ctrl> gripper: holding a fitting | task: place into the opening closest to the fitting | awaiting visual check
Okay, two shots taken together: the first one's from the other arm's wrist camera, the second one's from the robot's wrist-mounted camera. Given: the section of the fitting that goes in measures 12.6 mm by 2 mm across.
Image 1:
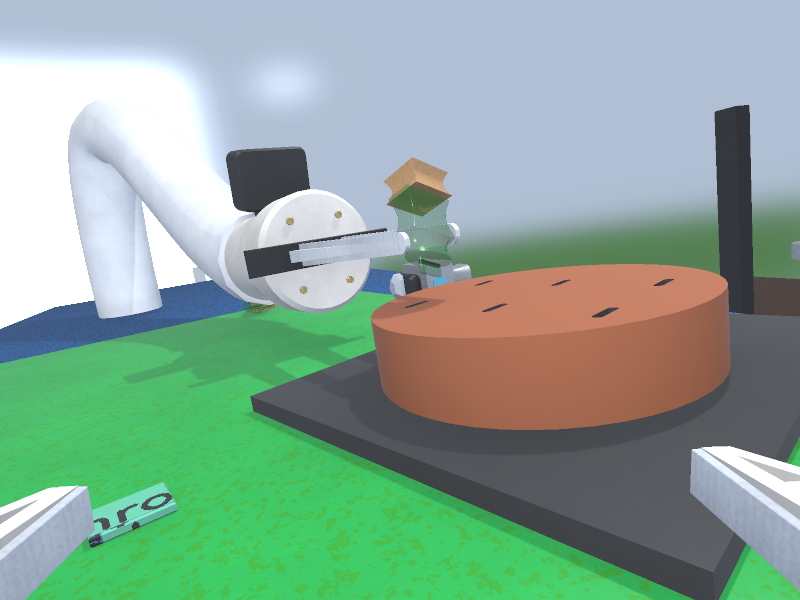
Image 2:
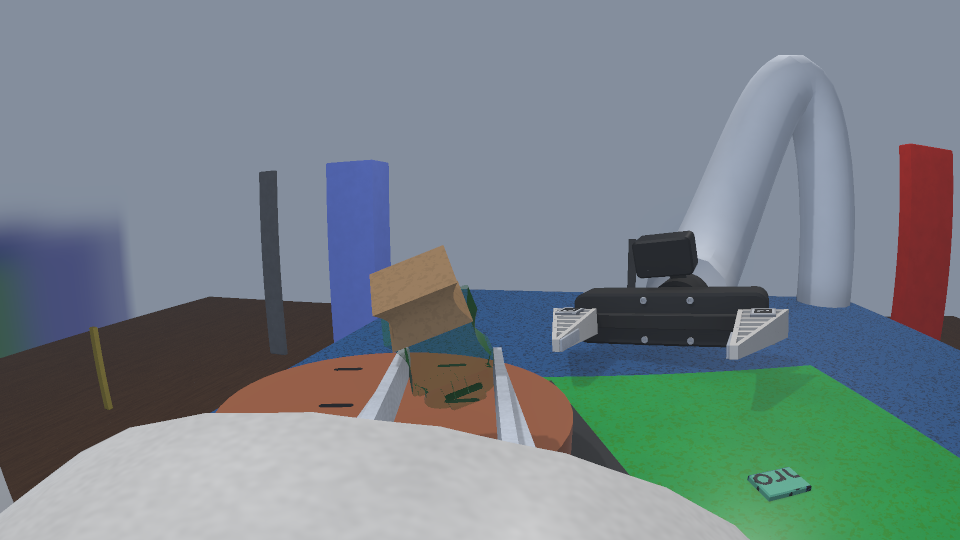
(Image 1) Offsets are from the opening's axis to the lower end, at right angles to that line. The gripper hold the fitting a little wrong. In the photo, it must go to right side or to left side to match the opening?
Left side
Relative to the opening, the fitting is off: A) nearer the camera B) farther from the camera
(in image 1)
A
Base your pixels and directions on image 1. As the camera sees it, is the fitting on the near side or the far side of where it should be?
the near side
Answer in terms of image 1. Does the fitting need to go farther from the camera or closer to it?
Farther from the camera, by 7 mm.
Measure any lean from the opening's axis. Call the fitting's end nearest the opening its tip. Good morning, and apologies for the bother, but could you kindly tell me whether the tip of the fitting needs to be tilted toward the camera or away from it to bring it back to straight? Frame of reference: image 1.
Away
